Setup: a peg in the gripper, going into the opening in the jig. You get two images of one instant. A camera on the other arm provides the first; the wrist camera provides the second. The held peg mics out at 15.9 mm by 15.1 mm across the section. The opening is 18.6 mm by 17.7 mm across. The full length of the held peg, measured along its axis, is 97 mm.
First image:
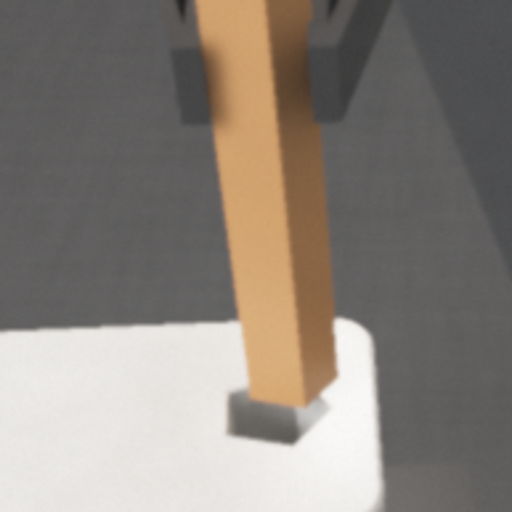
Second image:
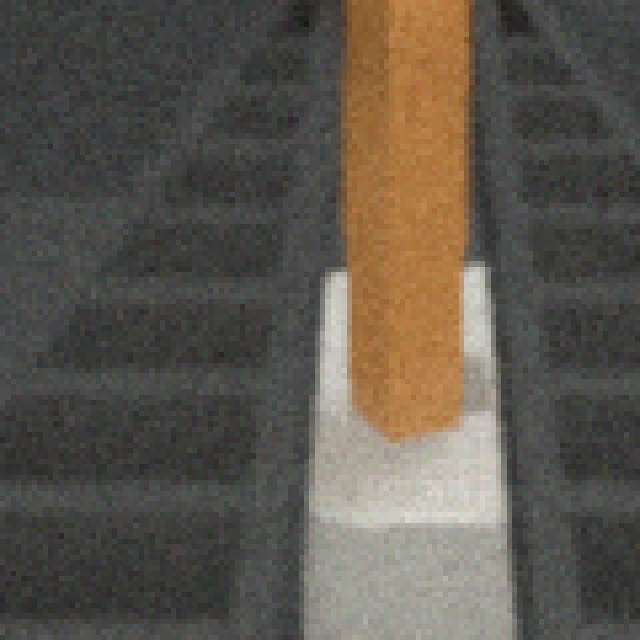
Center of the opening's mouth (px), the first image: x=274, y=410
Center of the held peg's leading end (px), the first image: x=291, y=379
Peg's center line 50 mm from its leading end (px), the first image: x=262, y=109
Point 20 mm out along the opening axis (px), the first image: x=263, y=313
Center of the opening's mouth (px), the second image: x=430, y=382
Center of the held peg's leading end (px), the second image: x=410, y=403
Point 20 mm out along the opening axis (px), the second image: x=430, y=259
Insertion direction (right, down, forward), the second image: [0.00, 0.92, 0.39]
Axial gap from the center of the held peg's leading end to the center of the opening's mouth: 1.5 mm
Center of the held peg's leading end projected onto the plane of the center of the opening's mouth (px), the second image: x=410, y=412
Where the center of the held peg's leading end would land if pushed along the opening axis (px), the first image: x=291, y=386
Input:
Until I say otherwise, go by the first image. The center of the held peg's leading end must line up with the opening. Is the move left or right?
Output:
Left
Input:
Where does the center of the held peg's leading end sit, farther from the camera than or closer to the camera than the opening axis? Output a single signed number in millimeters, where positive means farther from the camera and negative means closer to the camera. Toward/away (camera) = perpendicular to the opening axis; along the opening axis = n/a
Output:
6.1
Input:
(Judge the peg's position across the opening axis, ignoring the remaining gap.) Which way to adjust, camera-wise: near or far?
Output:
Near.
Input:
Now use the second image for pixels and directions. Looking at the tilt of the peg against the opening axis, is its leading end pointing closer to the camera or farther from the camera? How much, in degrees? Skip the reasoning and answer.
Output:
0°
